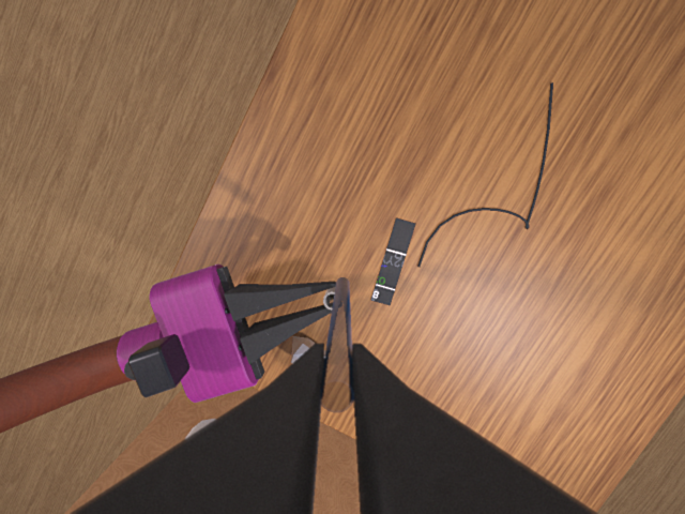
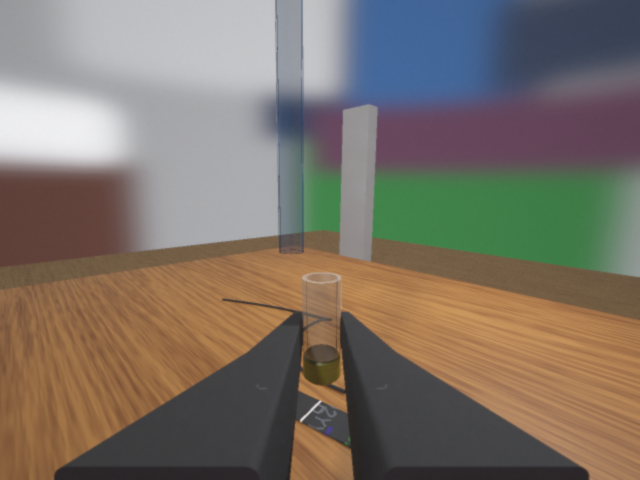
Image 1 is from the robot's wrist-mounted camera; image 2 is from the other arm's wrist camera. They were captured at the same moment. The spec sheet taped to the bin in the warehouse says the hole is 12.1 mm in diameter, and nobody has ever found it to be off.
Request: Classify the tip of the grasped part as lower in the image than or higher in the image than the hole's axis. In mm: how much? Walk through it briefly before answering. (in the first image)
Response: Leading end at (342, 283), hole at (332, 301)
Gap along the axis ≈ 7.5 mm
Pushed straight in, it lands at (343, 281)
Its miss has a component of 19.3 px toward the top of the picture
Scale that way ≈ 1.19 px/mm
Offset = 19.3 / 1.19 = 16.2 mm
So: higher, 16.2 mm
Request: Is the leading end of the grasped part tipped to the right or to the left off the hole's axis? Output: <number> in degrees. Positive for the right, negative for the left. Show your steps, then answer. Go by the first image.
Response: Leading end at (342, 283)
50 mm back along its center line: (341, 299)
If it were straight, that would be at (340, 299)
The difference has a component of 1.4 px to the right
At about 1.53 px/mm, that's 1.4 / 1.53 = 0.9 mm
Its back end leans asin(0.9 / 50) = 1° that way, so its leading end points to the left
So: -1
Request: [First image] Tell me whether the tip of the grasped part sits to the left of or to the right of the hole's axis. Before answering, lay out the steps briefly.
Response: Leading end at (342, 283), hole at (332, 301)
Gap along the axis ≈ 7.5 mm
Pushed straight in, it lands at (343, 281)
Its miss has a component of 10.6 px to the right
Scale that way ≈ 1.21 px/mm
Offset = 10.6 / 1.21 = 8.8 mm
So: right
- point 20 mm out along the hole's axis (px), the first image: (330, 307)
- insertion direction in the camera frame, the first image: [0.02, -0.13, 0.99]
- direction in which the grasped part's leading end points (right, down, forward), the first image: [0.01, -0.13, 0.99]
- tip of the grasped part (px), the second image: (291, 251)
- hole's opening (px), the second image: (321, 277)
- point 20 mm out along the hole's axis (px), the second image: (321, 226)
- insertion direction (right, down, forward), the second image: [0.00, 0.99, 0.16]
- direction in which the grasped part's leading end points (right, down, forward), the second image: [0.00, 0.99, 0.15]
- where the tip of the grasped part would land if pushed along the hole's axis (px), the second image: (291, 268)
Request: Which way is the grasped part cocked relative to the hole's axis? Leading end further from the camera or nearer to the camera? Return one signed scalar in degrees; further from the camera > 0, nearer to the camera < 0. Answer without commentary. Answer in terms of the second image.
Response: -1
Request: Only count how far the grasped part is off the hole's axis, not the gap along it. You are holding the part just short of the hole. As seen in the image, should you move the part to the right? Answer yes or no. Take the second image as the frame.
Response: Yes
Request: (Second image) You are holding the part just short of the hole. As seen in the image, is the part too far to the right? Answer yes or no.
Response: No
